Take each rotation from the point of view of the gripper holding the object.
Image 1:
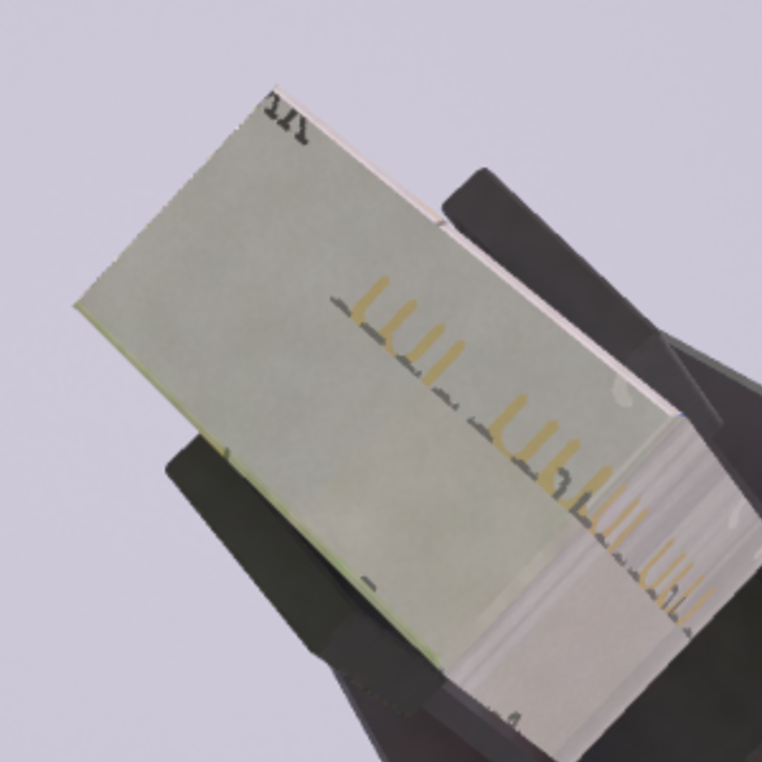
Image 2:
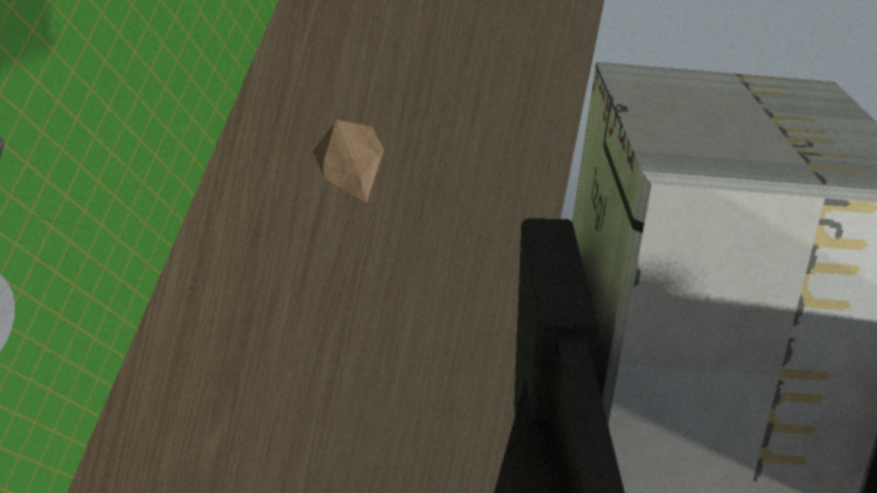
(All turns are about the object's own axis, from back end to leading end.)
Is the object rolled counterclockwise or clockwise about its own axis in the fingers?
Clockwise
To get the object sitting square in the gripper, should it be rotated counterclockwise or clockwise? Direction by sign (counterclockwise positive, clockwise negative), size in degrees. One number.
4
